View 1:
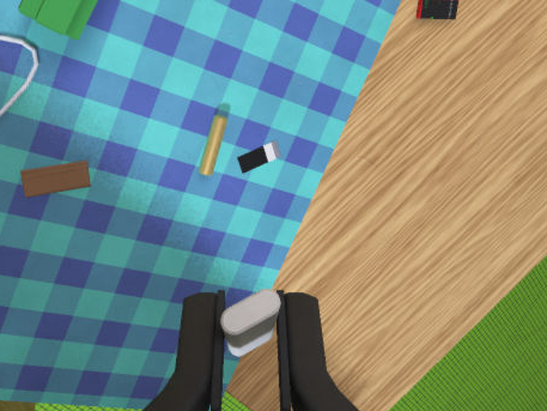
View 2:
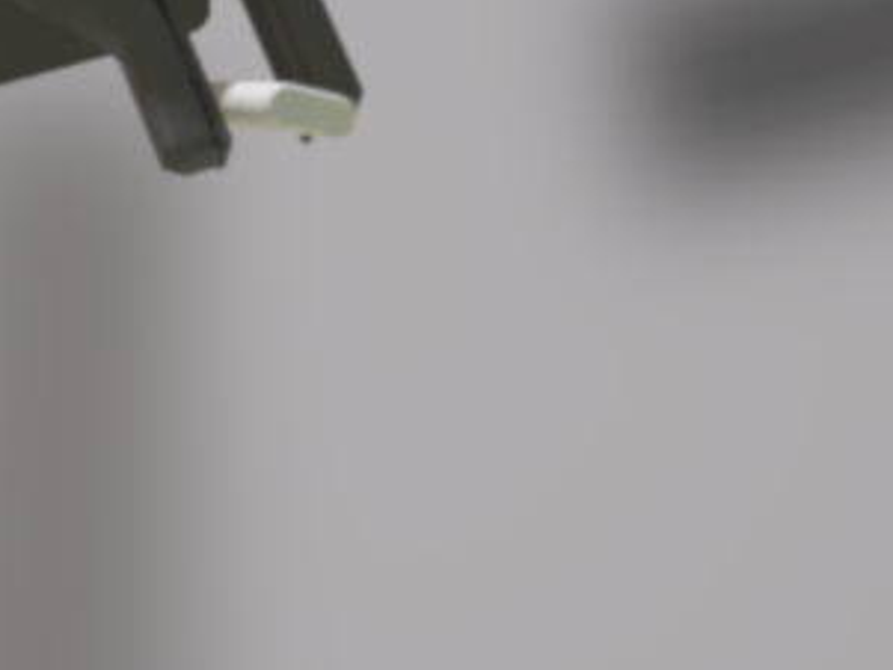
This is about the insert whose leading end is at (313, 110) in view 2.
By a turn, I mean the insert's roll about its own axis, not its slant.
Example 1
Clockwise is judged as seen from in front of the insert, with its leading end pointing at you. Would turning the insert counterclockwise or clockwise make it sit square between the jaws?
counterclockwise
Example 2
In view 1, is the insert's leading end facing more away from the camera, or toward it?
away
